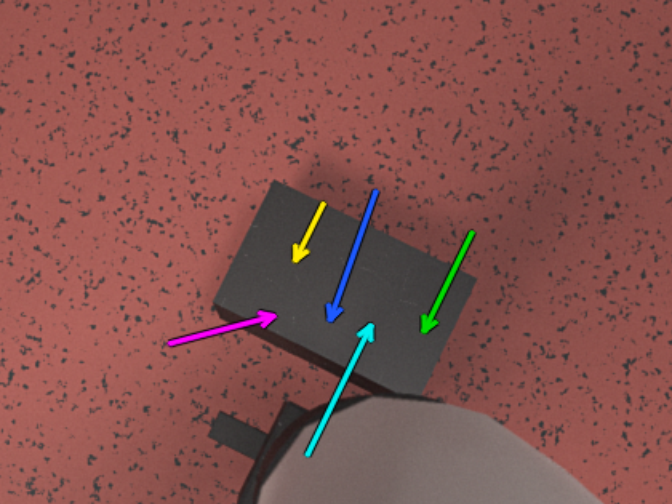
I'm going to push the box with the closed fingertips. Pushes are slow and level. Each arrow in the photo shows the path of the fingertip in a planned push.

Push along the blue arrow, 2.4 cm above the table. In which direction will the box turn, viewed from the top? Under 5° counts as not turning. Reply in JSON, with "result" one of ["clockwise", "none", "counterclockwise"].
{"result": "none"}
